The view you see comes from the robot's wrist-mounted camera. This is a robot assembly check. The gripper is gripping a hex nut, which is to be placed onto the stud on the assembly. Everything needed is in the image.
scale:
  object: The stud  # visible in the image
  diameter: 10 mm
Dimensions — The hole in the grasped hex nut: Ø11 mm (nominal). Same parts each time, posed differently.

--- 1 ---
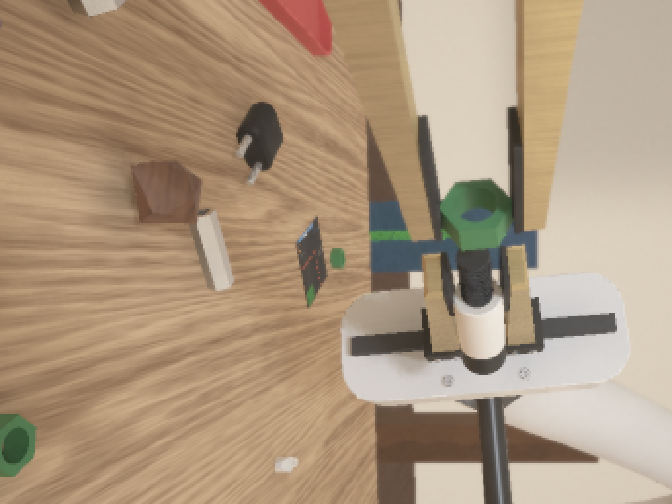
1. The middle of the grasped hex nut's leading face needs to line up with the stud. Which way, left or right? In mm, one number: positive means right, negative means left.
-1.9
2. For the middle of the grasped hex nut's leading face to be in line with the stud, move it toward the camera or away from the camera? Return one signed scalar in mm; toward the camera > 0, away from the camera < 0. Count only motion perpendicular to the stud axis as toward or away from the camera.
0.0
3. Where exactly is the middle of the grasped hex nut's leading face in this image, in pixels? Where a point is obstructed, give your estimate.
(477, 224)
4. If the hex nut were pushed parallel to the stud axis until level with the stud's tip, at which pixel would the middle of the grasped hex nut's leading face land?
(480, 254)
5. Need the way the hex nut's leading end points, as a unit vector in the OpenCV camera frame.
[0.07, 0.56, 0.83]

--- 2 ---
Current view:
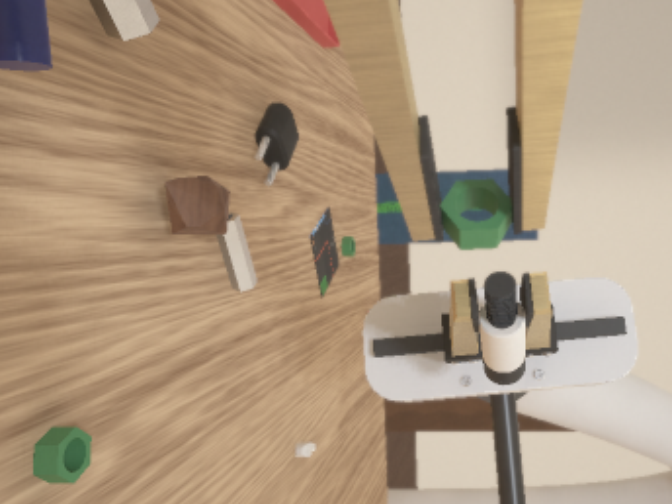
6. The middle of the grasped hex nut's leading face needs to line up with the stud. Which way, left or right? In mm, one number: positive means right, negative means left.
5.3
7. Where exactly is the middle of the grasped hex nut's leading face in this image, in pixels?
(476, 224)
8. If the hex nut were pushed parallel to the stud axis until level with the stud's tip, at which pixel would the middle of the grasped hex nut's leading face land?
(482, 285)
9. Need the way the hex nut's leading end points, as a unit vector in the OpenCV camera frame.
[-0.01, 0.56, 0.83]

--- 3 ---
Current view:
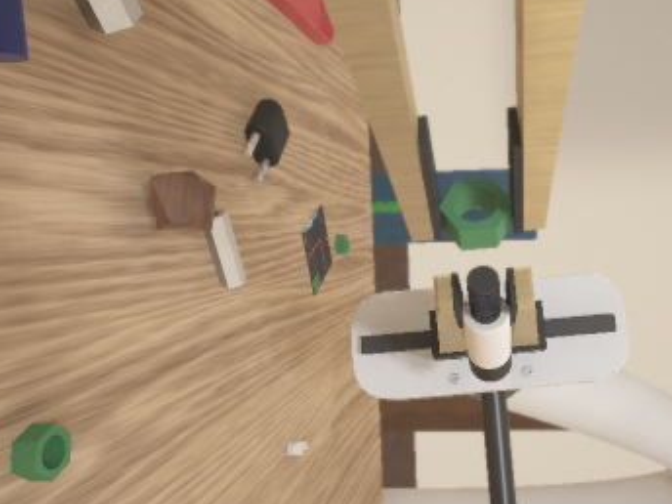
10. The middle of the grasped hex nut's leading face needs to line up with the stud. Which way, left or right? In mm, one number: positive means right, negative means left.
0.0
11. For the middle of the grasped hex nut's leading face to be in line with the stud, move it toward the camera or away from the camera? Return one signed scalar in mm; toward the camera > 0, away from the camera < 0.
0.0
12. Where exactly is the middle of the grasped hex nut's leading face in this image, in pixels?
(477, 224)
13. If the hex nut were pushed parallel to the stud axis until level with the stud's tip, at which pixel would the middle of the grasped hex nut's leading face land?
(482, 278)
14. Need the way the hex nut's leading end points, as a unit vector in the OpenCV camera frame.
[0.07, 0.56, 0.83]
